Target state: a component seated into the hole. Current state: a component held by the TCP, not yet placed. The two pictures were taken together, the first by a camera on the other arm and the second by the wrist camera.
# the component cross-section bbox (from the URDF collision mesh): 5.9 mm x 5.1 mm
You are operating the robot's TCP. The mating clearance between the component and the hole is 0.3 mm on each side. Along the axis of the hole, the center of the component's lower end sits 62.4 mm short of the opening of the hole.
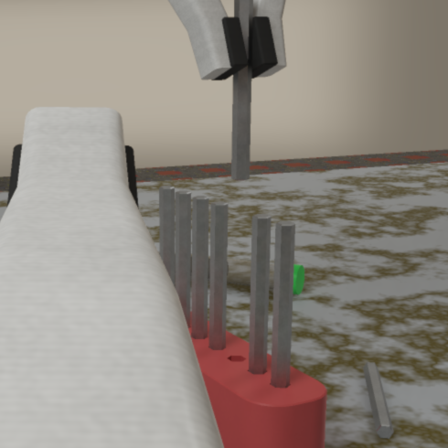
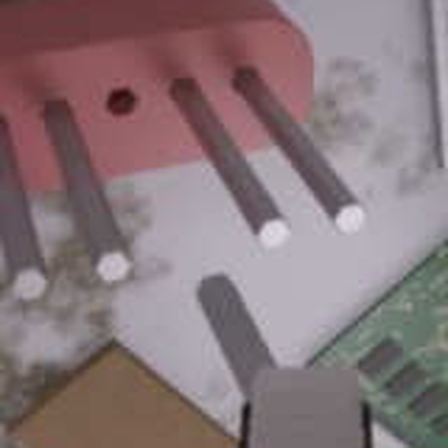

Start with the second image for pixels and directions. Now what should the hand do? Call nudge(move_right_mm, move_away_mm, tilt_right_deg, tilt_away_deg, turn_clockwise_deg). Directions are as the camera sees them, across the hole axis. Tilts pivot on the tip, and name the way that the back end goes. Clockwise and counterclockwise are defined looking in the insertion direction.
nudge(0.0, 0.0, 0, 0, 0)
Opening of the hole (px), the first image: [236, 358]
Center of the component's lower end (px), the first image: [240, 179]
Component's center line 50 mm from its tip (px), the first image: [243, 21]
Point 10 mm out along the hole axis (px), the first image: [237, 331]
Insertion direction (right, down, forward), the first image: [0.02, 0.97, 0.23]
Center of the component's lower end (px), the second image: [214, 287]
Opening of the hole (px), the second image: [121, 102]
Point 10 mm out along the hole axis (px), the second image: [132, 124]
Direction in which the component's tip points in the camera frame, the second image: [-0.35, -0.60, 0.72]
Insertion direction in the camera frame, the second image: [-0.35, -0.60, 0.71]
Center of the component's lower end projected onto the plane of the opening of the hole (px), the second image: [121, 102]
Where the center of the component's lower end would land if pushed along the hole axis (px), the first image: [236, 358]

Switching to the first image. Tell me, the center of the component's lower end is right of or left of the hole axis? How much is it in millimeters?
0.0 mm

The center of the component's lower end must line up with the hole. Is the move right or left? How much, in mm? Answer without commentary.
0.0 mm
